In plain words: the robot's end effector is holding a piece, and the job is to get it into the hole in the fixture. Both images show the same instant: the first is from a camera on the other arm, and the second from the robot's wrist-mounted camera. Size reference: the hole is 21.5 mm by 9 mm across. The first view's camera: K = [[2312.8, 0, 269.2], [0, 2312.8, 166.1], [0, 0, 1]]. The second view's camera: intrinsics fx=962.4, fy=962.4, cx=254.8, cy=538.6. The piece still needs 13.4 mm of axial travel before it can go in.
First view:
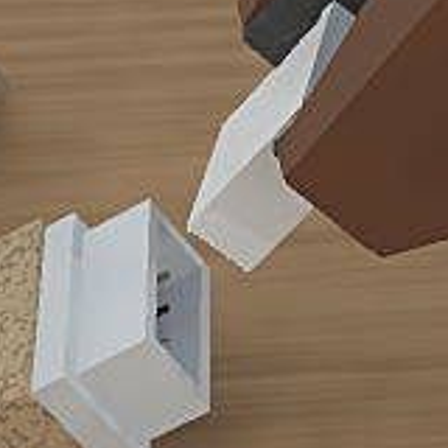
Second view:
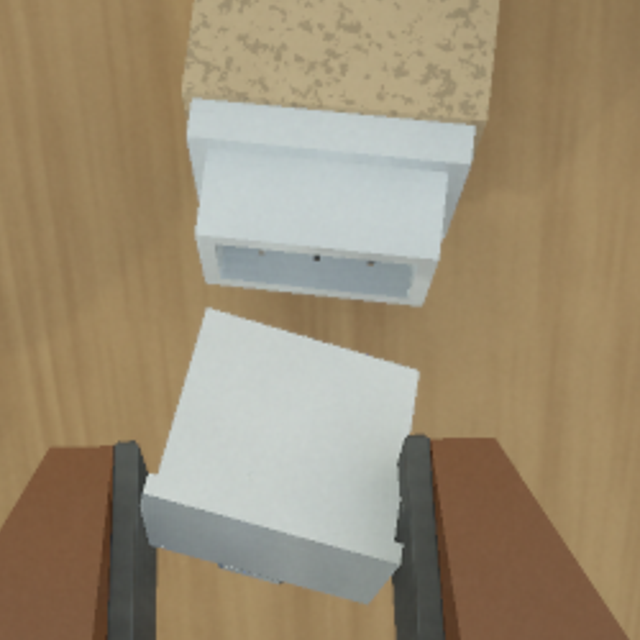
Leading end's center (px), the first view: [234, 197]
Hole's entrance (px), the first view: [179, 301]
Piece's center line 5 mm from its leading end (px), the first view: [260, 170]
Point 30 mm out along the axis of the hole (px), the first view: [403, 186]
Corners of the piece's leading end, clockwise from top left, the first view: [221, 126], [280, 168], [247, 274], [184, 229]
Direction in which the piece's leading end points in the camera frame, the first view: [-0.59, 0.61, 0.52]
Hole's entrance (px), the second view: [314, 272]
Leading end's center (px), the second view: [303, 364]
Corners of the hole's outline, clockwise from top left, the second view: [214, 244], [418, 265], [407, 298], [220, 278]
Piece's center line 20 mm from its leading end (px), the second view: [264, 538]
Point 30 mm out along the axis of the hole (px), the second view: [281, 542]
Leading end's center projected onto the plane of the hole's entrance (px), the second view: [319, 236]
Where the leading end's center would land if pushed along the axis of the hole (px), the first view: [134, 249]
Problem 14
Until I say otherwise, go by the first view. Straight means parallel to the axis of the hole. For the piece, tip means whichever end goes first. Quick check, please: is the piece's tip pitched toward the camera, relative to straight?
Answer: No
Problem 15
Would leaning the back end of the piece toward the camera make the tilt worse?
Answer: Yes
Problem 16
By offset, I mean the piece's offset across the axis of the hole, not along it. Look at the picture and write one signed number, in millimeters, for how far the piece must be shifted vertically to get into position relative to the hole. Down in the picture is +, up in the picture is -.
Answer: +7.6 mm
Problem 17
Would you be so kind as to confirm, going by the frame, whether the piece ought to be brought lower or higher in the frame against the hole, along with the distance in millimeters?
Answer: Lower, 7.6 mm
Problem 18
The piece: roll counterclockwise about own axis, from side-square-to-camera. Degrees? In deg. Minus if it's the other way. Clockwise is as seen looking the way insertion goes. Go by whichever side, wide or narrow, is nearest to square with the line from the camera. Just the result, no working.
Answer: +14
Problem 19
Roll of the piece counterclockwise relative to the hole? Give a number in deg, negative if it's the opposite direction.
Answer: -10
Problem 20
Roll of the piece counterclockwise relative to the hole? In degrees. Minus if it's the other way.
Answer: -10
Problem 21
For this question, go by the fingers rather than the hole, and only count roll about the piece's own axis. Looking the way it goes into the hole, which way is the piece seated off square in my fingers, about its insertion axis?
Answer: Clockwise
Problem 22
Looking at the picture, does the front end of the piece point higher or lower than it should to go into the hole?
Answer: lower
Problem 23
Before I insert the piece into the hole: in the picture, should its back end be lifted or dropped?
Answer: Dropped
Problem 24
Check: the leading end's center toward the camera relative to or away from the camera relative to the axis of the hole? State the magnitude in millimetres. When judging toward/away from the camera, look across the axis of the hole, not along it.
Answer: Toward, 4.8 mm
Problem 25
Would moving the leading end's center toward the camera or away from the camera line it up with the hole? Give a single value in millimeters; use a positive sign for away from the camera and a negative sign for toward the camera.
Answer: +4.8
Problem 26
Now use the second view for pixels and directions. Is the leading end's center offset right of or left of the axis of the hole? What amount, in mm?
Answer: 0.0 mm
